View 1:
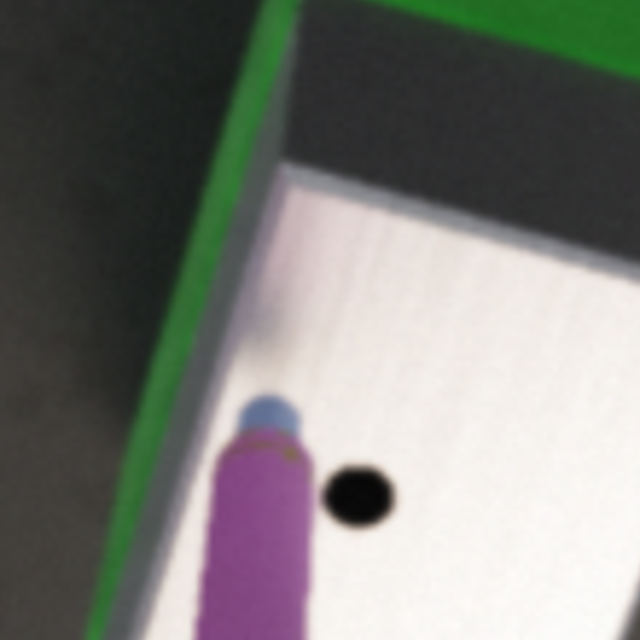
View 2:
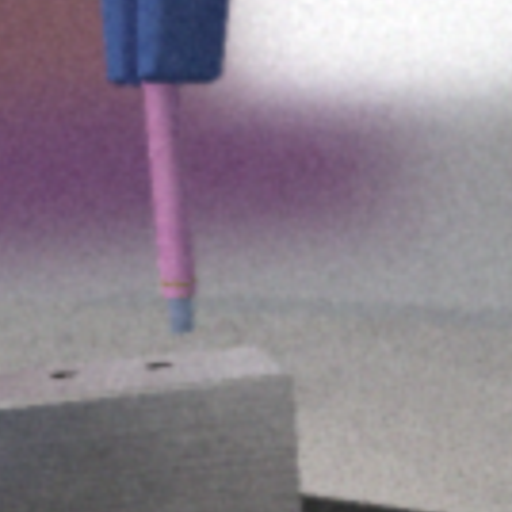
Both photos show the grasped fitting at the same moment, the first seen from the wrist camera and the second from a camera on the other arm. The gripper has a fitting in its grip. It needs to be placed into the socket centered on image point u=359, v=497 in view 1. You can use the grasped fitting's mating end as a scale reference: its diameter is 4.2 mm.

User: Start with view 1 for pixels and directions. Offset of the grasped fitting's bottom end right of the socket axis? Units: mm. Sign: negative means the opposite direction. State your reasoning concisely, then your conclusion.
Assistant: Tip at (269, 422), socket at (359, 497)
Gap along the axis ≈ 4.4 mm
Pushed straight in, it lands at (272, 390)
Its miss has a component of 94.3 px left
Scale that way ≈ 16.04 px/mm
Offset = 94.3 / 16.04 = 5.9 mm
=> -5.9

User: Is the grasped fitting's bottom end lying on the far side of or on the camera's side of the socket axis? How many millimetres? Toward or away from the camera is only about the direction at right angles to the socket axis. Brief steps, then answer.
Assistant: View 1: tip at (269, 422), socket at (359, 497)
View 2: tip at (182, 331), socket at (158, 365)
Let g be the gap along the axis, d the offset away from view 1's camera, and s the offset to the right in view 1
s ≈ -5.9 mm
In view 1 it looks -4.3 mm out along the axis: 0.47 g + 0.88 d + 0.03 s = -4.3
In view 2 it looks 5.6 mm out along the axis: 0.99 g - 0.05 d - 0.16 s = 5.6
Solving: g = 4.3 mm, d = -7.0 mm
=> 7.0 mm to the camera's side

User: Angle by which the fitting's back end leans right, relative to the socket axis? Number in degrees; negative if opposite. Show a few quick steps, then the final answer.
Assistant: Tip at (269, 422)
20 mm back along its center line: (254, 594)
If it were straight, that would be at (250, 588)
The difference has a component of 4.7 px right
At about 18.63 px/mm, that's 4.7 / 18.63 = 0.3 mm
Its back end leans asin(0.3 / 20) = 1° that way, so its tip points left
=> +1

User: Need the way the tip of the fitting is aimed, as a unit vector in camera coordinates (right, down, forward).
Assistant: [-0.02, -0.40, 0.91]

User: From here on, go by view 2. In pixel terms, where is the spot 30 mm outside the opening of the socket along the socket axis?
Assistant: (145, 192)

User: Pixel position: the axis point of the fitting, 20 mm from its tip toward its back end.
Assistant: (173, 220)

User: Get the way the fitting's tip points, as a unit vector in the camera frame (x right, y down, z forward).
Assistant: [0.07, 0.95, 0.32]

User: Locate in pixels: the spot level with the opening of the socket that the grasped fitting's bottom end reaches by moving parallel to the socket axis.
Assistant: (184, 355)

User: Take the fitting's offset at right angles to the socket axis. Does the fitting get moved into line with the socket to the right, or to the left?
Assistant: left

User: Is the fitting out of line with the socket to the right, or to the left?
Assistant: right
